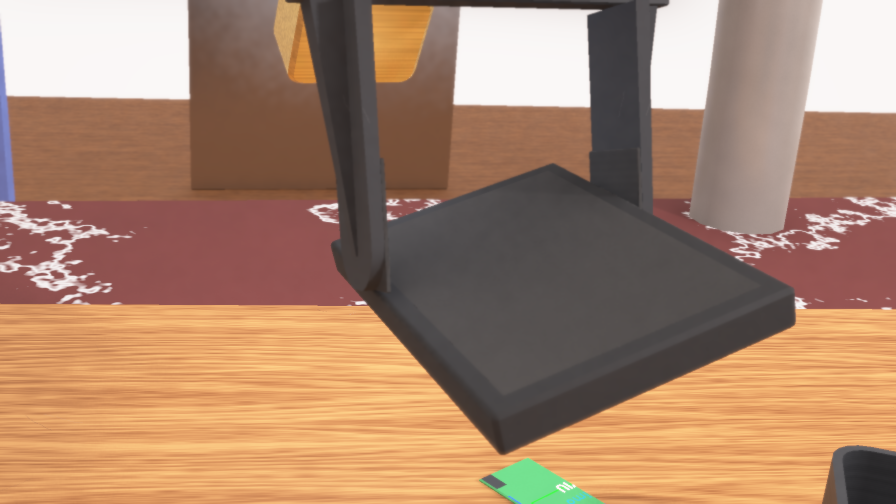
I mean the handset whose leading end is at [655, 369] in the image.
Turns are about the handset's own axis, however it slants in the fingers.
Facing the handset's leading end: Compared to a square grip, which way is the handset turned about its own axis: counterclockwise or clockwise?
Counterclockwise
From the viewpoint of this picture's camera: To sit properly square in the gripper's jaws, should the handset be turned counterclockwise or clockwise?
Clockwise
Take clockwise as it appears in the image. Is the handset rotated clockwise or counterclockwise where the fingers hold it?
Counterclockwise
